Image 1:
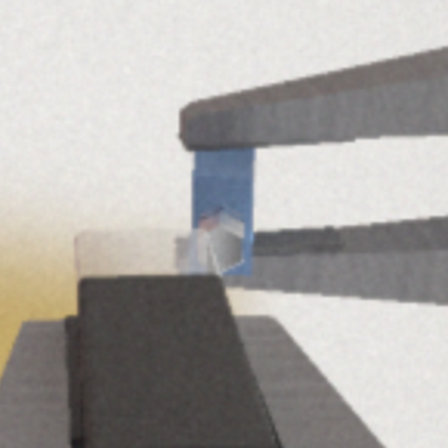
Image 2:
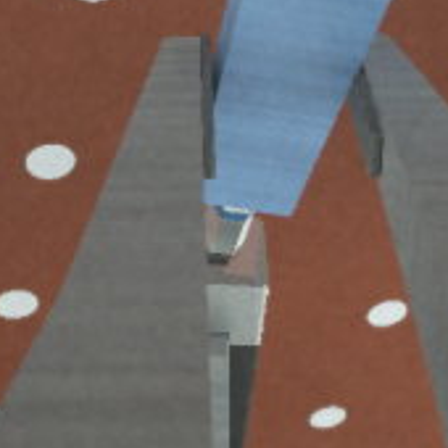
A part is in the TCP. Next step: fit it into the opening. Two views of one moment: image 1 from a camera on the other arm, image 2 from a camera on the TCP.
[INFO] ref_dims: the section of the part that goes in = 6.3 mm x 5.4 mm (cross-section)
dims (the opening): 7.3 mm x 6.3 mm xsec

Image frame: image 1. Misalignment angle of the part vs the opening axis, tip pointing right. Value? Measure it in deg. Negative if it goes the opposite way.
-7

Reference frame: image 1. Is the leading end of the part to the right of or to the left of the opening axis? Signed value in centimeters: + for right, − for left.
+1.02

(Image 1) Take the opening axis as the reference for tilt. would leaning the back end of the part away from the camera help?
no

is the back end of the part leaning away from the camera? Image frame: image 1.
yes
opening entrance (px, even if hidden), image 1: (140, 294)
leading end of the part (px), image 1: (220, 249)
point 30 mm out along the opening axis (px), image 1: (124, 200)
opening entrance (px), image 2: (213, 248)
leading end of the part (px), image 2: (221, 238)
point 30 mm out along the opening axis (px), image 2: (231, 83)
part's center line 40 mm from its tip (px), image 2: (297, 16)
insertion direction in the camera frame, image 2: [-0.06, 0.87, 0.49]
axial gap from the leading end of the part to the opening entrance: 1.19 cm
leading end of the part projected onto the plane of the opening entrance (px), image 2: (213, 301)
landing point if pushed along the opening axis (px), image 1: (234, 290)

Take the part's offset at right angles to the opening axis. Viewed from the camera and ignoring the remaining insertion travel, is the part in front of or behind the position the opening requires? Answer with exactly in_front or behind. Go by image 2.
in_front

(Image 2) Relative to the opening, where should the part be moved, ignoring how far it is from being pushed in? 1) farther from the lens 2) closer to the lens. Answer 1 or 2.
1
